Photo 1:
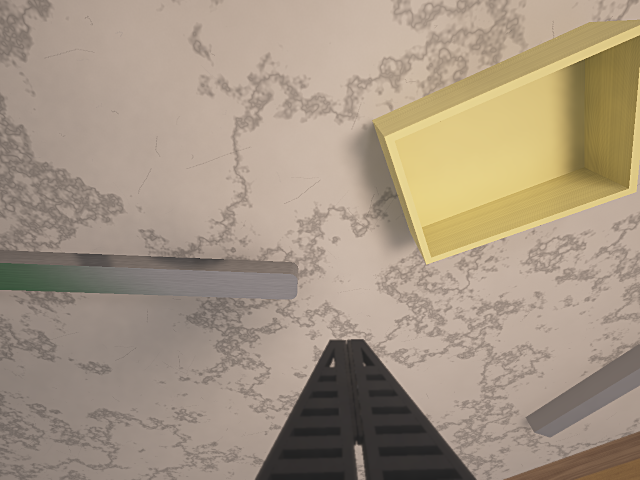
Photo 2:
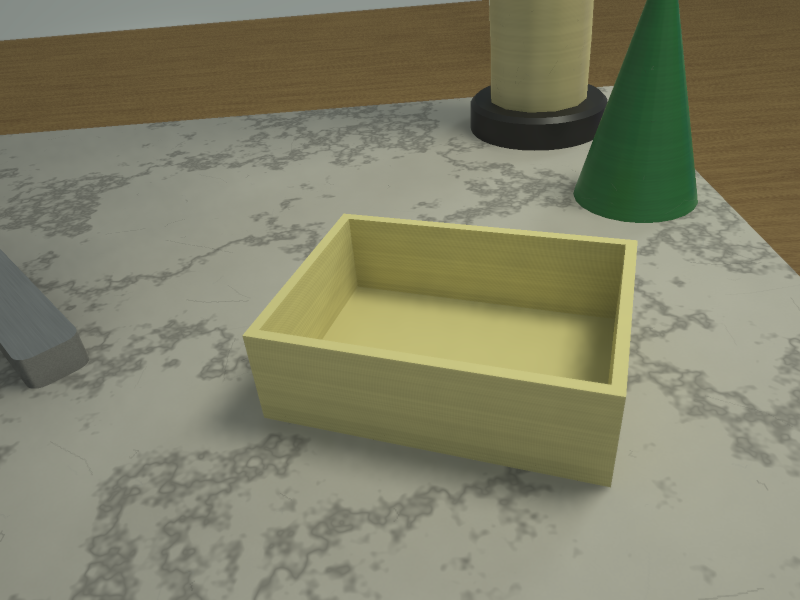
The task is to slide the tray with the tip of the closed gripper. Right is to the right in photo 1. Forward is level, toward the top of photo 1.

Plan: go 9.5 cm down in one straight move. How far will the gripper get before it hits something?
All the way
